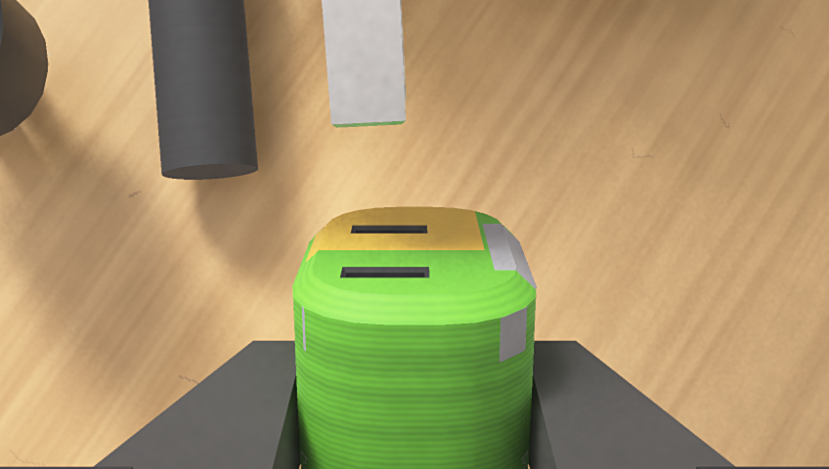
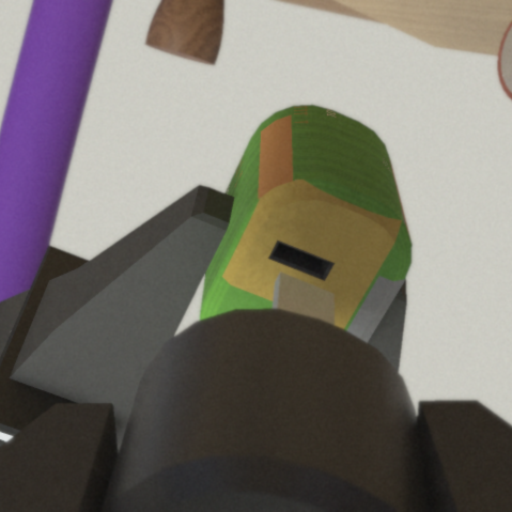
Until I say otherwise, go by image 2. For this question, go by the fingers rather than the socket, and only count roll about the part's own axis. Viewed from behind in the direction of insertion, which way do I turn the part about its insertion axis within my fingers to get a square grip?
Anticlockwise

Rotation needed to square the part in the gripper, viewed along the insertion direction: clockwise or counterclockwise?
Counterclockwise

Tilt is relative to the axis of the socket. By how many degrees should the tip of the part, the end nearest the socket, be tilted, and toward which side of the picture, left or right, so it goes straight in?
2° to the left

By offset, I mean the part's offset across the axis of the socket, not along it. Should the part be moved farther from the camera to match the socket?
Yes
